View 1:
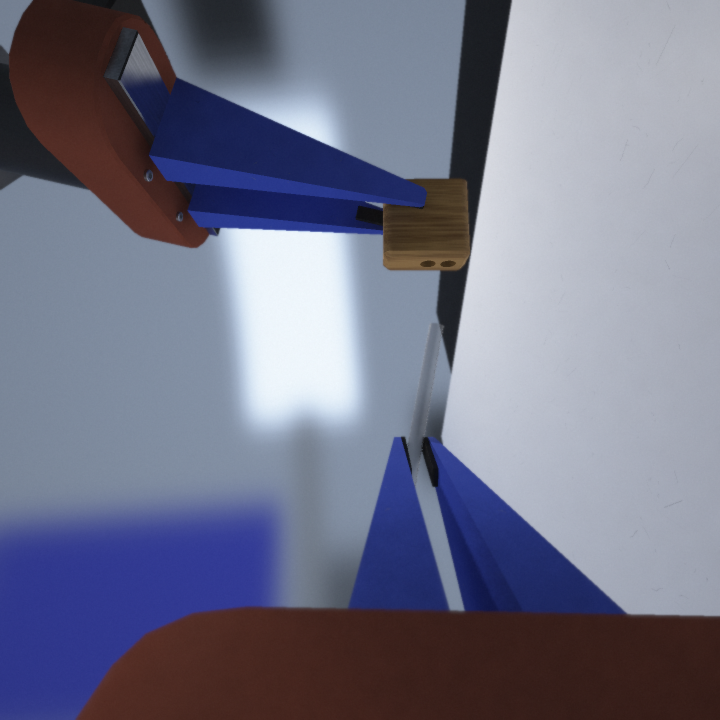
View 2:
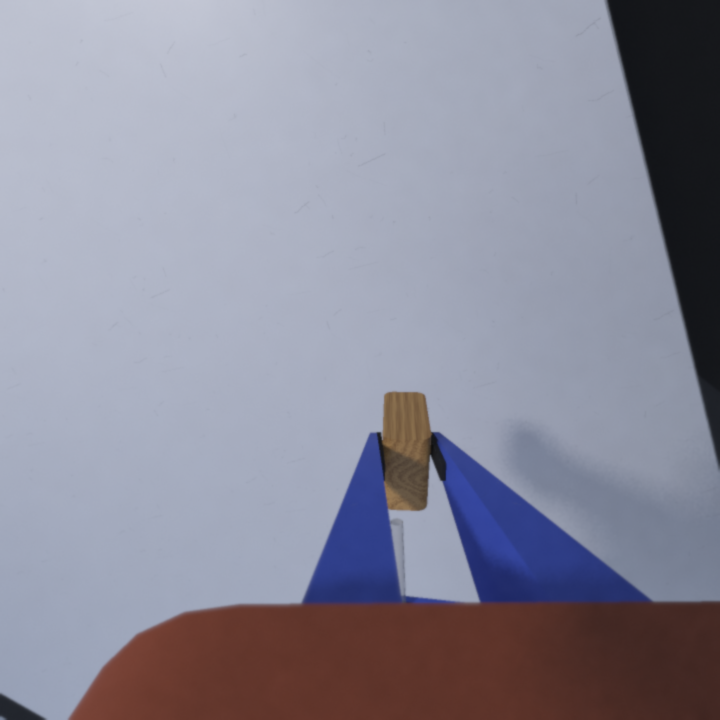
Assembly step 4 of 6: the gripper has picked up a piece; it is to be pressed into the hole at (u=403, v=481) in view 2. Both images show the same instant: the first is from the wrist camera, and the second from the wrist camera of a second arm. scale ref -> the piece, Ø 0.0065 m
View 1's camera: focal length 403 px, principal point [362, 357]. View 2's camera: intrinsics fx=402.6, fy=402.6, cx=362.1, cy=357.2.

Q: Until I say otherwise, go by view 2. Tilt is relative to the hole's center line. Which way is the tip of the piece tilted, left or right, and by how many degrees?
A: Left, 3 degrees
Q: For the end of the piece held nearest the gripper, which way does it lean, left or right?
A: right
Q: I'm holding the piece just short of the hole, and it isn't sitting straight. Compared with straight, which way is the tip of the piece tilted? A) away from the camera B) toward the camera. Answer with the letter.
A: A
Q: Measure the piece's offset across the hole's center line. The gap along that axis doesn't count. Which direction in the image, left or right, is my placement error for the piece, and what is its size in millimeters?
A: Left, 3.0 mm
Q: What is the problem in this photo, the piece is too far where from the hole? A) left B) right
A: A
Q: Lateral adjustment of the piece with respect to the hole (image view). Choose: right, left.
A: Right
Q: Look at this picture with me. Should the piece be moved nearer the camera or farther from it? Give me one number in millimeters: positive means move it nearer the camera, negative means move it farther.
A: +3.6 mm
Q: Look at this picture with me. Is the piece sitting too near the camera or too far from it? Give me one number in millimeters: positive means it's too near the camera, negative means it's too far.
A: -3.6 mm
